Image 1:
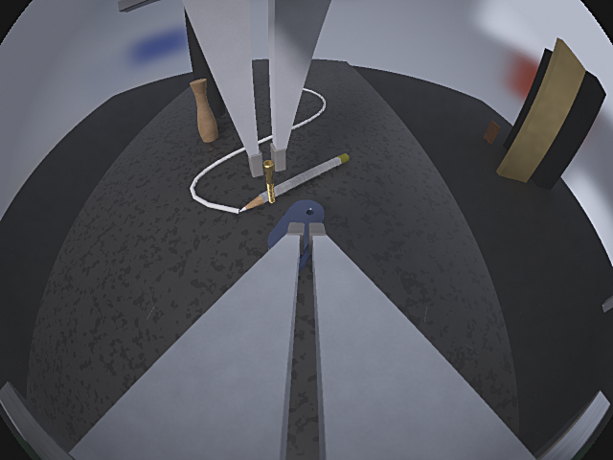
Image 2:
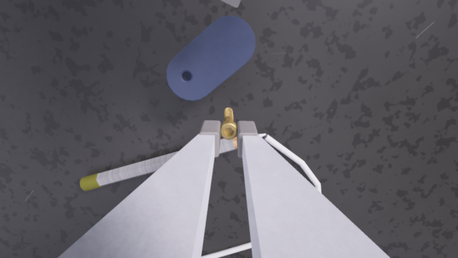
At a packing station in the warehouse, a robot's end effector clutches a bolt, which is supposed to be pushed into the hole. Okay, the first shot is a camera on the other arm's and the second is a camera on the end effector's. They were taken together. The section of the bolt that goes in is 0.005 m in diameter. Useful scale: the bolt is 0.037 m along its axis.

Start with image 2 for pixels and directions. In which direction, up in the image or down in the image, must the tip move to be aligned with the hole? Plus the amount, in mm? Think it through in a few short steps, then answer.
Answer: Tip at [228, 111], hole at [186, 76]
Gap along the axis ≈ 2.1 mm
Pushed straight in, it lands at [228, 110]
Its miss has a component of 33.8 px down in the image
Scale that way ≈ 1.73 px/mm
Offset = 33.8 / 1.73 = 19.5 mm
Answer: up, 19.5 mm

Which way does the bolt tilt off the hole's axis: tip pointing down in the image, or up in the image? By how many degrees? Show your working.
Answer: Tip at [228, 111]
30 mm back along its center line: [228, 127]
If it were straight, that would be at [228, 128]
The difference has a component of 1.4 px up in the image
At about 2.03 px/mm, that's 1.4 / 2.03 = 0.7 mm
Its rear end leans asin(0.7 / 30) = 1° that way, so its tip points down in the image
Answer: down, 1°
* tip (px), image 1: [272, 200]
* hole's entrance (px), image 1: [309, 211]
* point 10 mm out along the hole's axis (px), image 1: [310, 202]
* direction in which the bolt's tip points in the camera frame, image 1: [-0.04, 0.58, 0.82]
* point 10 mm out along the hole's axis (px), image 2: [183, 79]
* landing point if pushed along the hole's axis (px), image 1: [272, 202]
